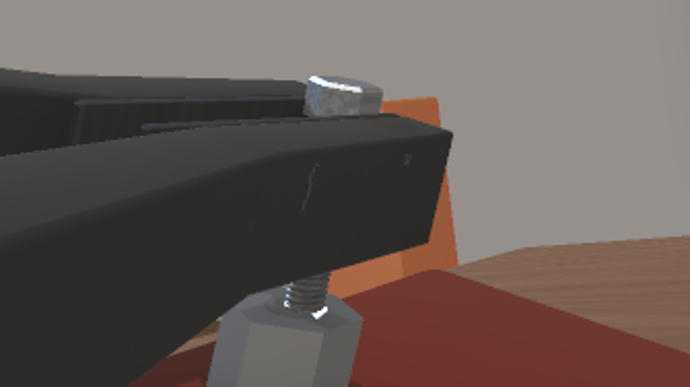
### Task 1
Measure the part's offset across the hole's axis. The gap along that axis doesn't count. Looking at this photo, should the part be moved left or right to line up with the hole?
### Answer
It should be moved left.
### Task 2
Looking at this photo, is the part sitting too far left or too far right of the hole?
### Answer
It's sitting too far right.
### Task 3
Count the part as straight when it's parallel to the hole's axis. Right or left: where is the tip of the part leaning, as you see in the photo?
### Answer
right
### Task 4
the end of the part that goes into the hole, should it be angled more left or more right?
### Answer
left
